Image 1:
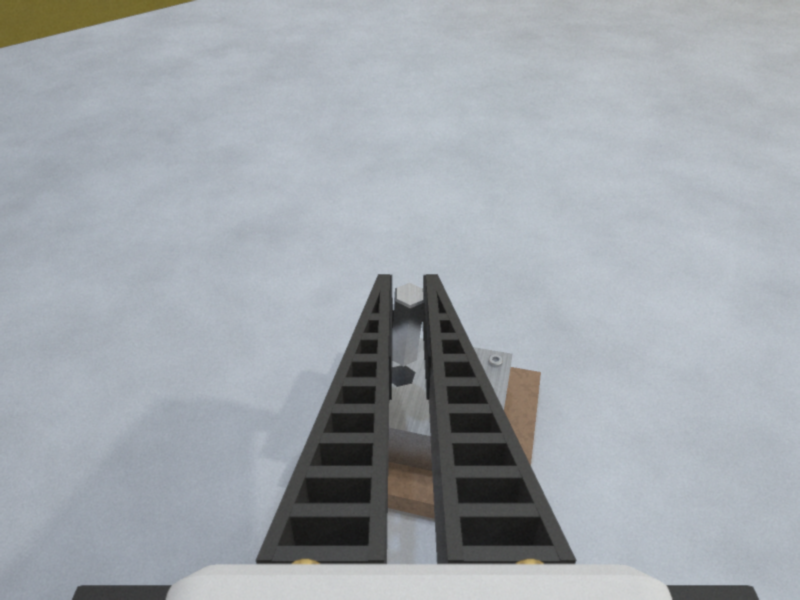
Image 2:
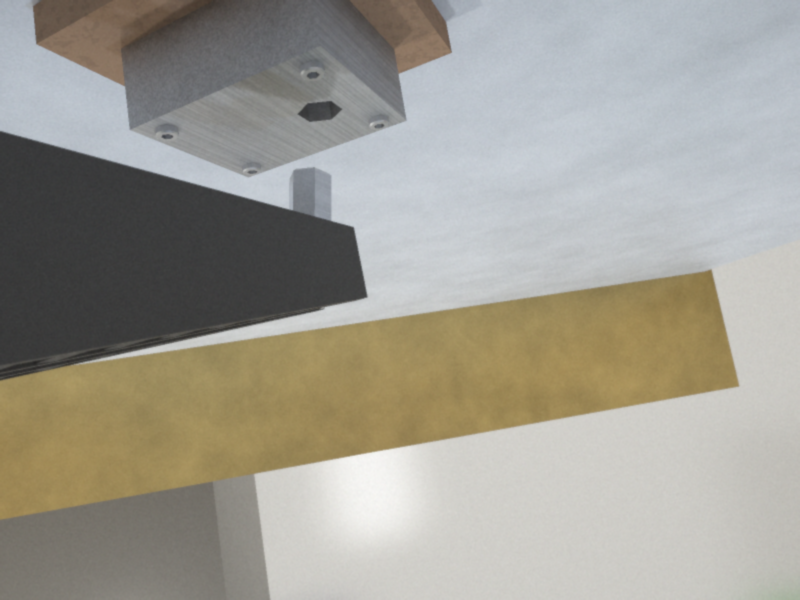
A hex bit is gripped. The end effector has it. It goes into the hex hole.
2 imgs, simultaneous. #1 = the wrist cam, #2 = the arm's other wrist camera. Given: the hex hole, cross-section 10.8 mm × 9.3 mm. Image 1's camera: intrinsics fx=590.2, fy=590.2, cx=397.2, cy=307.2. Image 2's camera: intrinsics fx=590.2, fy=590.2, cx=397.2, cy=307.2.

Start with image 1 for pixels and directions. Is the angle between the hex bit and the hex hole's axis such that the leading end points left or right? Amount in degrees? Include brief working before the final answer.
Leading end at (403, 354)
30 mm back along its center line: (409, 293)
If it were straight, that would be at (401, 284)
The difference has a component of 7.9 px right
At about 3.47 px/mm, that's 7.9 / 3.47 = 2.3 mm
Its back end leans asin(2.3 / 30) = 4° that way, so its leading end points left
=> 4° left

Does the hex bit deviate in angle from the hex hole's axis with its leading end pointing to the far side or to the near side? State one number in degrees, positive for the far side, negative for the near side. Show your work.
If it were straight, the hex bit would be seen about 43° from end-on
It's seen about 36° from end-on
Its back end leans 43 - 36 = 7° to the near side, so its leading end points to the far side
=> +7

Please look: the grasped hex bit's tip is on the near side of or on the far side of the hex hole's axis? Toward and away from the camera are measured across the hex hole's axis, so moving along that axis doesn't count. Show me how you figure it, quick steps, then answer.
Image 1: leading end at (403, 354), hex hole at (401, 375)
Image 2: leading end at (310, 174), hex hole at (320, 111)
Let g be the gap along the axis, d the offset away from image 1's camera, and s the offset to the right in image 1
s ≈ 0.9 mm
In image 1 it looks 6.7 mm out along the axis: 0.66 g + 0.75 d = 6.7
In image 2 it looks 13.1 mm out along the axis: 0.89 g + 0.33 d + 0.31 s = 13.1
Solving: g = 16.5 mm, d = -5.6 mm
=> near side

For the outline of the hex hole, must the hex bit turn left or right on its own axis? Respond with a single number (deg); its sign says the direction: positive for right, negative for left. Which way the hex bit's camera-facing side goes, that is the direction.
-15

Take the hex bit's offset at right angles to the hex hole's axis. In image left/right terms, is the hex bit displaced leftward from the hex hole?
No

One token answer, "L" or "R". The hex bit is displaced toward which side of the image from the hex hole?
R

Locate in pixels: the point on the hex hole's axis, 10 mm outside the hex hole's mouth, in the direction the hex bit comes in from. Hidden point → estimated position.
(400, 355)

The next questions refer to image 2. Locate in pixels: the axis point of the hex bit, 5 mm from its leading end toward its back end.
(310, 195)

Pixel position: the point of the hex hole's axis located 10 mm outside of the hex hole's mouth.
(326, 151)

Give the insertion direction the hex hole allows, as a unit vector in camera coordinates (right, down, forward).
[-0.16, -0.98, 0.13]

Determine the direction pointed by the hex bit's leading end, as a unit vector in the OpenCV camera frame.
[-0.02, -0.98, 0.19]

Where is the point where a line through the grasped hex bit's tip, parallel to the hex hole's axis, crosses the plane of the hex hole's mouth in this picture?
(300, 107)

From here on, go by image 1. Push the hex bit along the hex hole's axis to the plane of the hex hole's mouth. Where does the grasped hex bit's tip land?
(403, 387)

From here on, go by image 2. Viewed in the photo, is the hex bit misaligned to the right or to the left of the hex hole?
Left
